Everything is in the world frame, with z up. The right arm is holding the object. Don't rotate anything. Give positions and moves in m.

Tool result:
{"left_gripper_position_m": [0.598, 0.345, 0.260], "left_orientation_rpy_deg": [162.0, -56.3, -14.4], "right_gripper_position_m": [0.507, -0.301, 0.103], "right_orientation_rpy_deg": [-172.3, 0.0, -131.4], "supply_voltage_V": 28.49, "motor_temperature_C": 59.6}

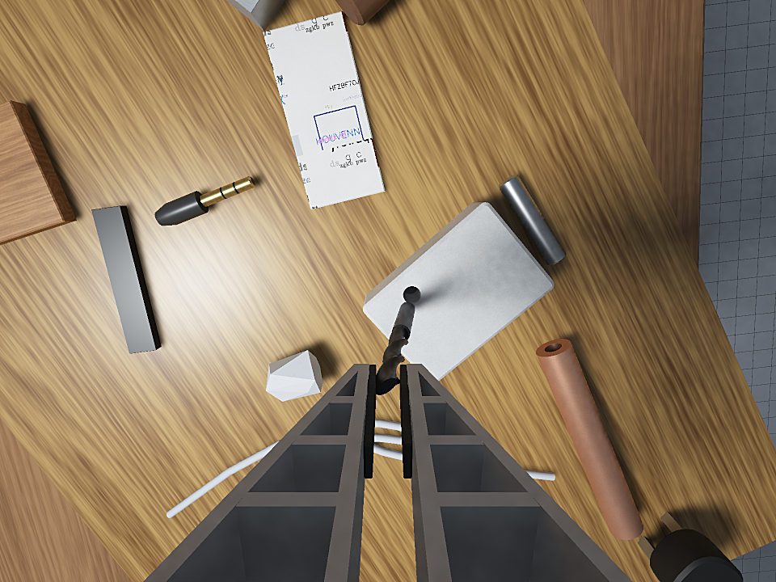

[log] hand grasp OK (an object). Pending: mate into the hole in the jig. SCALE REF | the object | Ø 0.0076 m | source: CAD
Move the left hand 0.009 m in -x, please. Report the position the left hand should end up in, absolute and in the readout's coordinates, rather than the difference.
[0.589, 0.345, 0.260]
